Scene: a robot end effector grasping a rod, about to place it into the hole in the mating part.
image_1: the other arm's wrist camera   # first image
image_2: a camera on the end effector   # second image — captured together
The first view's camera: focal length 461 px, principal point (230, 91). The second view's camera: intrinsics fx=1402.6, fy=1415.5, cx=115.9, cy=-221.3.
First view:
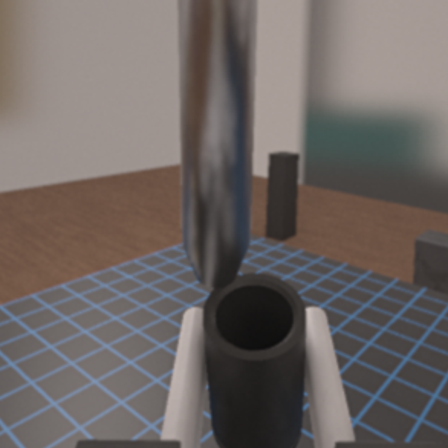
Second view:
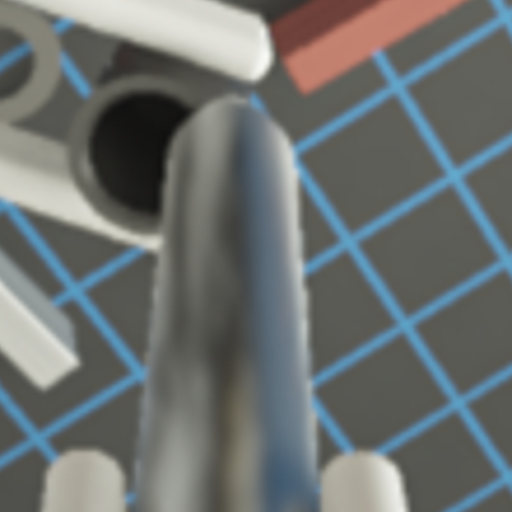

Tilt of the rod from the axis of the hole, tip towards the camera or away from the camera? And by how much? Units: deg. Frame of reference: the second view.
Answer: 2.8 degrees towards
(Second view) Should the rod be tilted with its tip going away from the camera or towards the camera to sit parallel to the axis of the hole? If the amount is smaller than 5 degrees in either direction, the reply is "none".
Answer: none
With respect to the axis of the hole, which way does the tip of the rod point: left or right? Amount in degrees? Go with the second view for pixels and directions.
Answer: 7.0 degrees left
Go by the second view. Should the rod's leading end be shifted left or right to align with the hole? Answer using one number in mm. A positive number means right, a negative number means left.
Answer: -8.7
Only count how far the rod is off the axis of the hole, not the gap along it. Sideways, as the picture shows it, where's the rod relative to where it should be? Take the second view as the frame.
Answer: Too far right
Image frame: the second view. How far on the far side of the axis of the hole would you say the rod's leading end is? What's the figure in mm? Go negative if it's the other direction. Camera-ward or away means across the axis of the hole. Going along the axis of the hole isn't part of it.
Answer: -8.1
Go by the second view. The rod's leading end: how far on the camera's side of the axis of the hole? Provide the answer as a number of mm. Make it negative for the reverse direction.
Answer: 8.1
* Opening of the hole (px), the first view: (254, 312)
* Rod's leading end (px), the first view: (216, 273)
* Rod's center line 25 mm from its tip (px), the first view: (216, 170)
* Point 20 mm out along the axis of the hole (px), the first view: (252, 233)
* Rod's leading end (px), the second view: (231, 131)
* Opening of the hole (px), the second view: (147, 157)
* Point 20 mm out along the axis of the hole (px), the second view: (119, 223)
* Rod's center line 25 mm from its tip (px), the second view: (230, 235)
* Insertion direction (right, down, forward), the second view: [0.19, -0.12, 0.98]
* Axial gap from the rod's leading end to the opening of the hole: 1.8 mm
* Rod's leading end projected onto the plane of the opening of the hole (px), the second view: (233, 126)
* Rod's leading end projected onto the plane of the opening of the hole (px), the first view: (216, 280)
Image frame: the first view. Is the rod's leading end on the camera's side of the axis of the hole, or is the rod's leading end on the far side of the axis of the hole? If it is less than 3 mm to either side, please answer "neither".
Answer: Far side
